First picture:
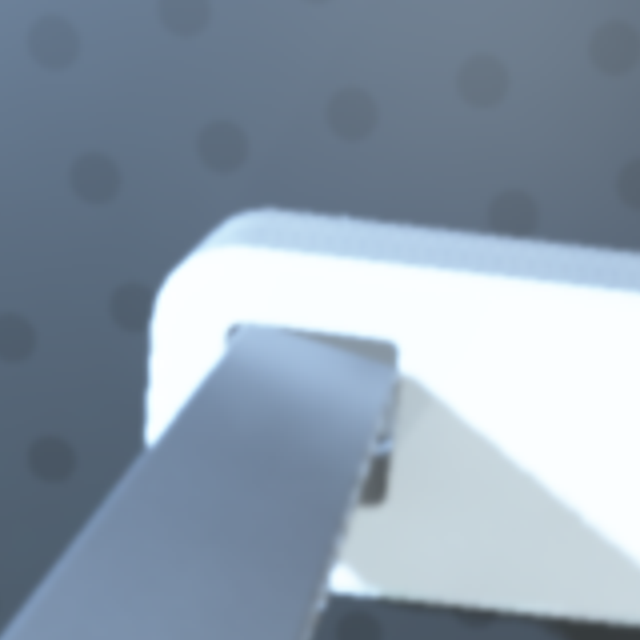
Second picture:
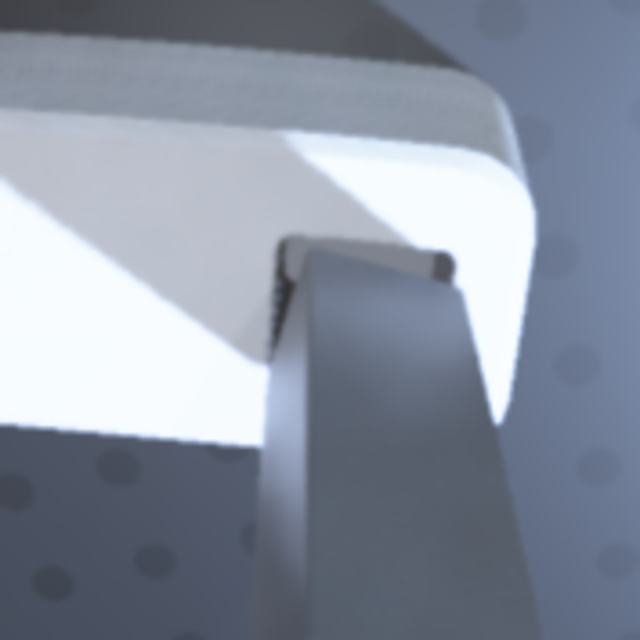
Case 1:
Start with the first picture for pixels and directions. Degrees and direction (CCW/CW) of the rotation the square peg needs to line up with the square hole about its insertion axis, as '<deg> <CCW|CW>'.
11 CCW
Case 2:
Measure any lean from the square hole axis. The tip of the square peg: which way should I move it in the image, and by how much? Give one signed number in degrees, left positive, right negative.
3°
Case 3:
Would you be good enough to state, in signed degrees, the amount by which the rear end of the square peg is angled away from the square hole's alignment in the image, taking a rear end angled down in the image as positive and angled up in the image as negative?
+2°
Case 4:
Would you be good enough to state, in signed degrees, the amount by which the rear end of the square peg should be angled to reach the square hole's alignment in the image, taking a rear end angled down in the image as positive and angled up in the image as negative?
-2°
